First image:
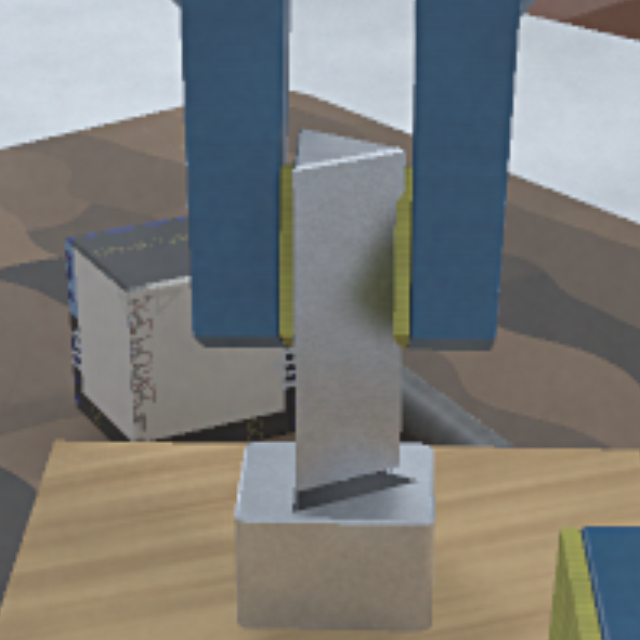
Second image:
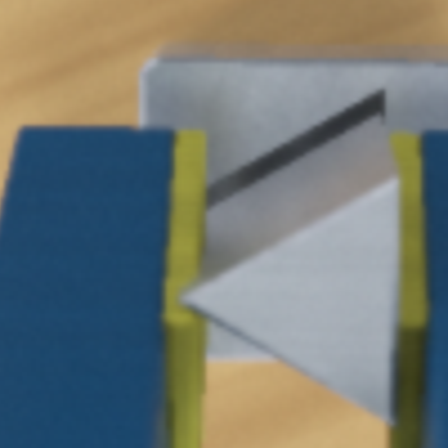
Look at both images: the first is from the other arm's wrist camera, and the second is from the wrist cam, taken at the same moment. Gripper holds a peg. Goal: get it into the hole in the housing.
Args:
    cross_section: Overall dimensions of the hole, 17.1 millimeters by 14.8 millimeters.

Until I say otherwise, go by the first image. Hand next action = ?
It's lined up and straight, so slide it straight in.

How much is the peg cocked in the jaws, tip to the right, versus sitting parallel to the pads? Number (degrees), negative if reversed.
0
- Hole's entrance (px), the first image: (336, 479)
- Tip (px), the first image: (332, 467)
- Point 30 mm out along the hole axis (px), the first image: (337, 240)
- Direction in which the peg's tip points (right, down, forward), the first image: [0.01, 0.85, 0.53]
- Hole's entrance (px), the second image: (311, 211)
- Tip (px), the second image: (319, 214)
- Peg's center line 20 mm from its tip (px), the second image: (321, 255)
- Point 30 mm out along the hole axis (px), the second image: (313, 274)
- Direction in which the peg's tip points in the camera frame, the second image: [-0.02, -0.15, 0.99]
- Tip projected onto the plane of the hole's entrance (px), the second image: (319, 212)
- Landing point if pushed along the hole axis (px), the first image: (332, 479)
